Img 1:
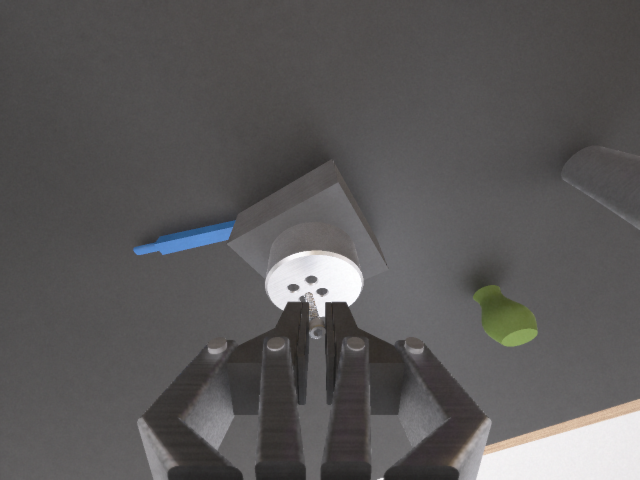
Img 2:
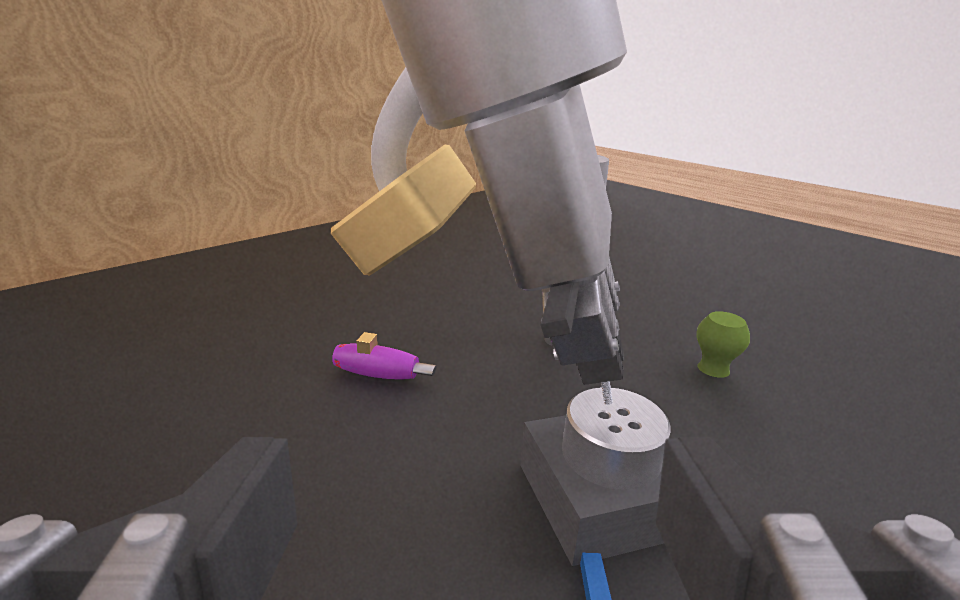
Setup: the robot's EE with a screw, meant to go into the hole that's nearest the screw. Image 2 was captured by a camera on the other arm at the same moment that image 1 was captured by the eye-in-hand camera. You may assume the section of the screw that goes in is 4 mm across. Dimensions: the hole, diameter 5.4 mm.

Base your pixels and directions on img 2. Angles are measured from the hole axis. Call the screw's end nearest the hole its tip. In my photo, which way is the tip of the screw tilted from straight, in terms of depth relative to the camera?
Toward the camera
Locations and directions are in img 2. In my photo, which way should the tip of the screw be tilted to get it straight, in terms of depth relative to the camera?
Away from the camera
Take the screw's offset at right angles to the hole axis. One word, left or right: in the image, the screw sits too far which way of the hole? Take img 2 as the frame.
right
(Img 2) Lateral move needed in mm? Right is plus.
-1.0 mm
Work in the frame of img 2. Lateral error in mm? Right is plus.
1.0 mm
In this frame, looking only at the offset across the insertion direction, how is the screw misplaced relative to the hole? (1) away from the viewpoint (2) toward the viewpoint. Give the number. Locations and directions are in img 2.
2
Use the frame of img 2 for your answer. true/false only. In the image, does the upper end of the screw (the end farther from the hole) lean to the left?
true
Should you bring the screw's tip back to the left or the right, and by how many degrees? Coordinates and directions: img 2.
The left, 16.6°
